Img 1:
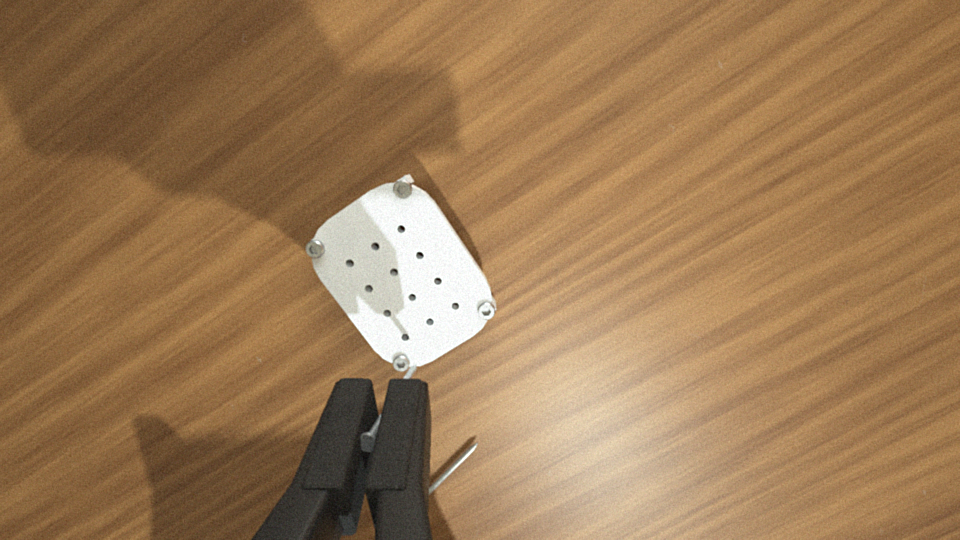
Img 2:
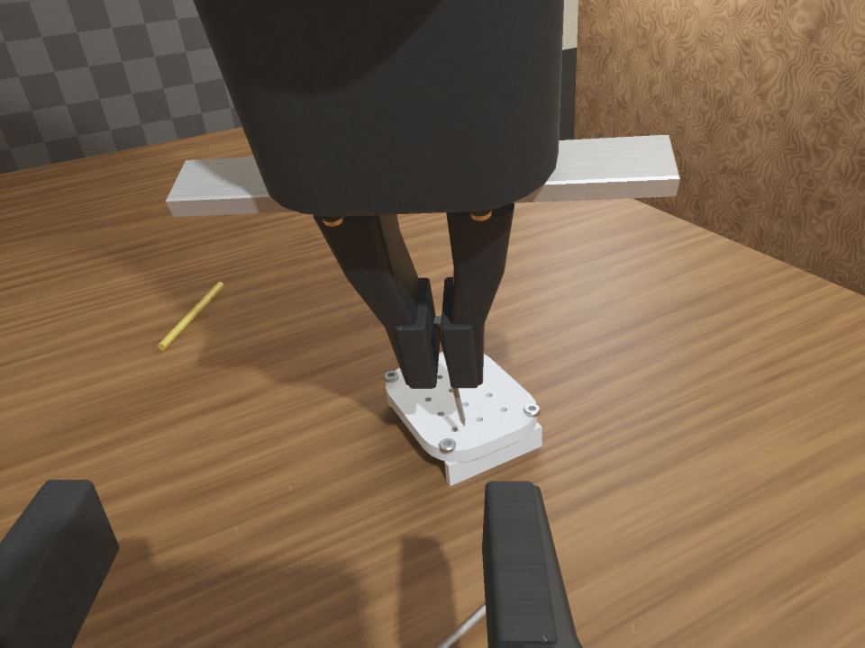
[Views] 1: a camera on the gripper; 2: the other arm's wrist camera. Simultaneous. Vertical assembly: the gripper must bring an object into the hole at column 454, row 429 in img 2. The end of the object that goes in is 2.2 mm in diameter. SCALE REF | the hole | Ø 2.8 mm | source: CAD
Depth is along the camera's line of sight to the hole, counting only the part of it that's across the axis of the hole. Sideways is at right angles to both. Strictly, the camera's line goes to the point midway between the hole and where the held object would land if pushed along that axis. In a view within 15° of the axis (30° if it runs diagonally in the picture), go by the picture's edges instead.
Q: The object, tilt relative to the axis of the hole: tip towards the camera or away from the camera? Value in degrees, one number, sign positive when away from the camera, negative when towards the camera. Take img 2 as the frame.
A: -1
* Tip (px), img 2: x=464, y=426
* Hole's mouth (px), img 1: x=405, y=337
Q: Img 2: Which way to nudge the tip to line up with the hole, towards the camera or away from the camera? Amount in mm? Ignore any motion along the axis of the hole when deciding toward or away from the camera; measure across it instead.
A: Away, 7.3 mm
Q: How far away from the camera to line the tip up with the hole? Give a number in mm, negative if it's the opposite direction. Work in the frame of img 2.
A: 7.3
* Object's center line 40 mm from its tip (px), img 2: x=441, y=331
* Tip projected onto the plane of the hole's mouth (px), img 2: x=465, y=442
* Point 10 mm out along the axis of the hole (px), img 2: x=452, y=408
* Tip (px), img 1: x=415, y=364
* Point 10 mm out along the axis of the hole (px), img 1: x=400, y=349
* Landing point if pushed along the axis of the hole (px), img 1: x=418, y=355
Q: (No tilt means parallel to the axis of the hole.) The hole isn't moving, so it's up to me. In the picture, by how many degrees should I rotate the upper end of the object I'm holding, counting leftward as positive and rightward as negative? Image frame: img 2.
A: -7°
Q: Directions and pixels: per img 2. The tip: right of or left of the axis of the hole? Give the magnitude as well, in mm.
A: Right, 3.8 mm
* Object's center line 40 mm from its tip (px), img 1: x=373, y=432
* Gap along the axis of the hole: 7.3 mm
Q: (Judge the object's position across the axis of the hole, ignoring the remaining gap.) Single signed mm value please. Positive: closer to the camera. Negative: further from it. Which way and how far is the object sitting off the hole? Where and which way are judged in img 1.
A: -4.6
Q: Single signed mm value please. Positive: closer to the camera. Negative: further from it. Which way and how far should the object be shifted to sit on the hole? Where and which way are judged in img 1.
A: 4.6
